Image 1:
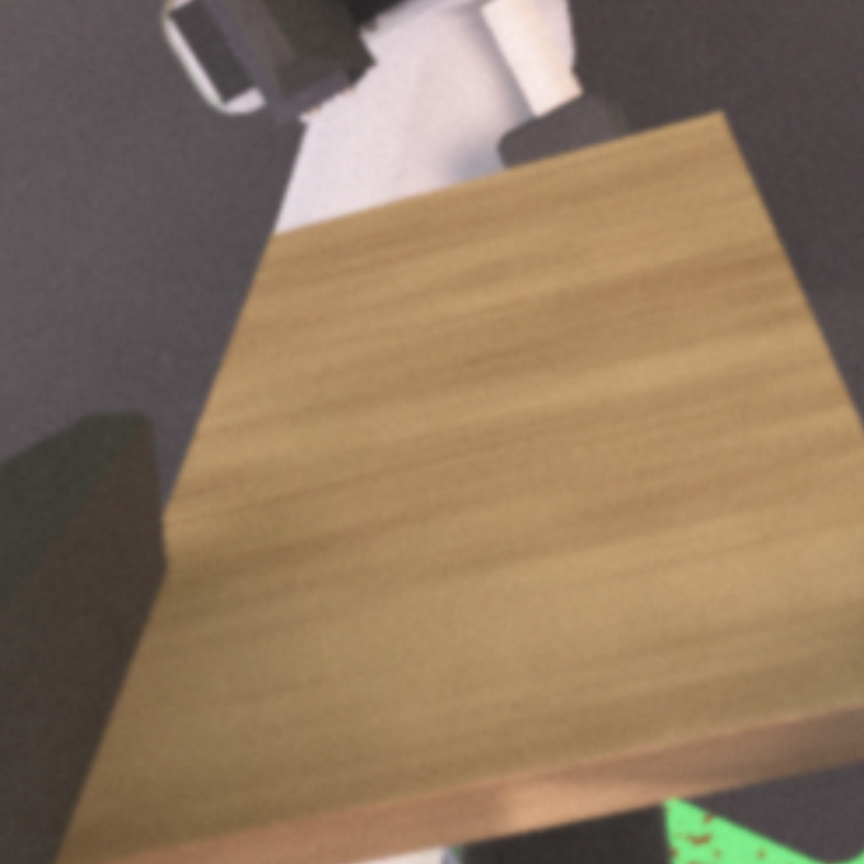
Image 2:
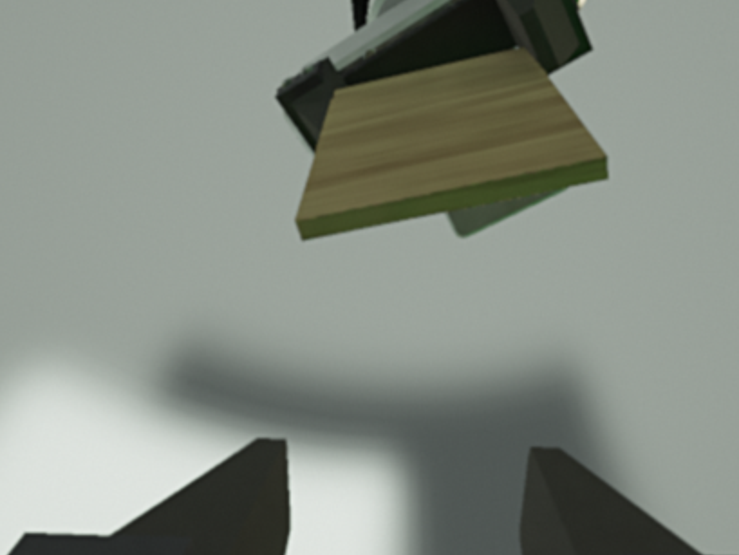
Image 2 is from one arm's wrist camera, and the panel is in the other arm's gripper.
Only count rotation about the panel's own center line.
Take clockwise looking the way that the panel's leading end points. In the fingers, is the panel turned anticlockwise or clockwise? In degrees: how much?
anticlockwise, 17.8°

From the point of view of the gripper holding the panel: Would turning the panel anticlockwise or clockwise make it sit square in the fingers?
clockwise

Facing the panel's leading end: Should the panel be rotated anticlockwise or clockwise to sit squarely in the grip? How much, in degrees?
anticlockwise, 17.8°
